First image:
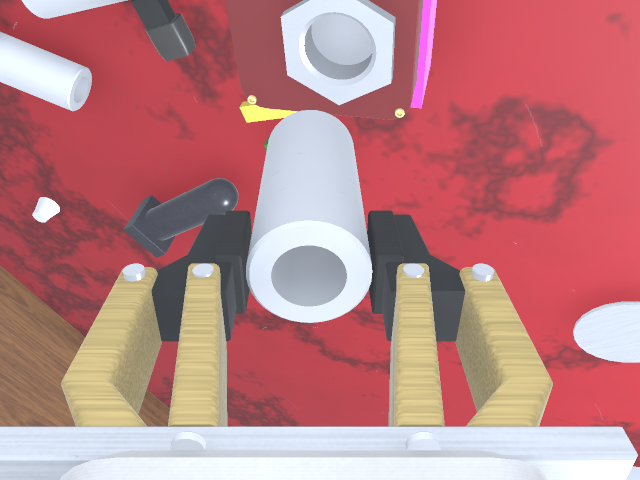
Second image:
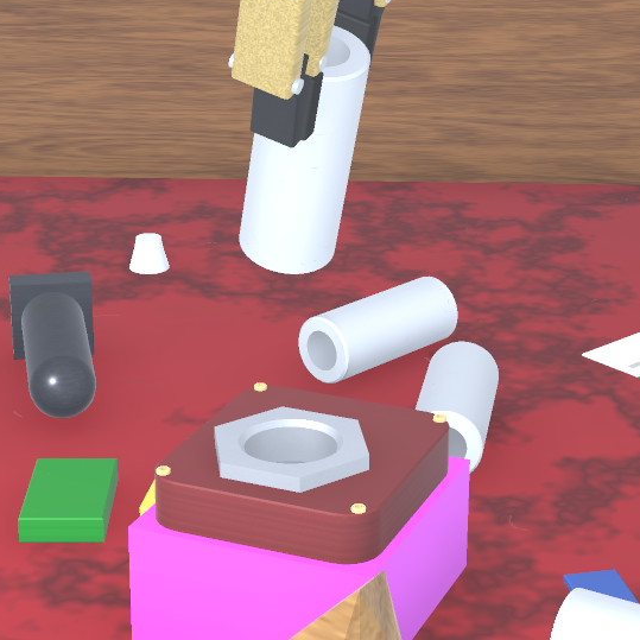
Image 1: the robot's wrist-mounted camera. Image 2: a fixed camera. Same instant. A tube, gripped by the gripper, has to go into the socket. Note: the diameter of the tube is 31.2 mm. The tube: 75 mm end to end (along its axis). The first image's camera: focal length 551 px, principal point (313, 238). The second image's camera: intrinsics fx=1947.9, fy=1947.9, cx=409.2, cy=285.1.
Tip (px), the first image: (310, 151)
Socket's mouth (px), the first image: (337, 50)
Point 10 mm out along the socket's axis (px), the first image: (332, 62)
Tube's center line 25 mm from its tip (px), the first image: (310, 183)
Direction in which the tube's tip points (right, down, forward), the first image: [0.00, -0.54, 0.84]
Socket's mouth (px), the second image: (290, 440)
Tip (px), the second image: (287, 242)
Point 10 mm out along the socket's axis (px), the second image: (290, 413)
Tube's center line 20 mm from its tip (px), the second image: (295, 194)
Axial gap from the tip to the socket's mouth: 73.8 mm
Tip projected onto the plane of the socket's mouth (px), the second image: (287, 449)
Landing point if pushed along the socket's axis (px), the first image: (352, 48)
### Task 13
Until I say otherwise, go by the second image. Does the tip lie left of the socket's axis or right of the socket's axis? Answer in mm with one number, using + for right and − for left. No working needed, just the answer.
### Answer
-1.2
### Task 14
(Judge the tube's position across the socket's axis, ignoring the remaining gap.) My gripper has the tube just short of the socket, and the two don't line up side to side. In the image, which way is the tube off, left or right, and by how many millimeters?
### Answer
Left, 1.2 mm
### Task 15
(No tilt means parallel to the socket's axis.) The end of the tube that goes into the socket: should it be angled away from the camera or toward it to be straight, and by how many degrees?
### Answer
Toward the camera, 20°
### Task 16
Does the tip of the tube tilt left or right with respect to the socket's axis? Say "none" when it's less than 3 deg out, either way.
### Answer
Left
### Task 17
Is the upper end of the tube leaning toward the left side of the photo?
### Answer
No
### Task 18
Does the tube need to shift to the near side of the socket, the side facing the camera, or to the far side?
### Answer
far
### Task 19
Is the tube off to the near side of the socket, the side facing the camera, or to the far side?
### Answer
near
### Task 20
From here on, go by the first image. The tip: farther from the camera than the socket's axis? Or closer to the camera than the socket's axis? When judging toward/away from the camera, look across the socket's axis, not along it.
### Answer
Closer
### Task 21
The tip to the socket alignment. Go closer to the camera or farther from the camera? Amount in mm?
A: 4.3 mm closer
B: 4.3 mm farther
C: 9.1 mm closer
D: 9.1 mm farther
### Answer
B
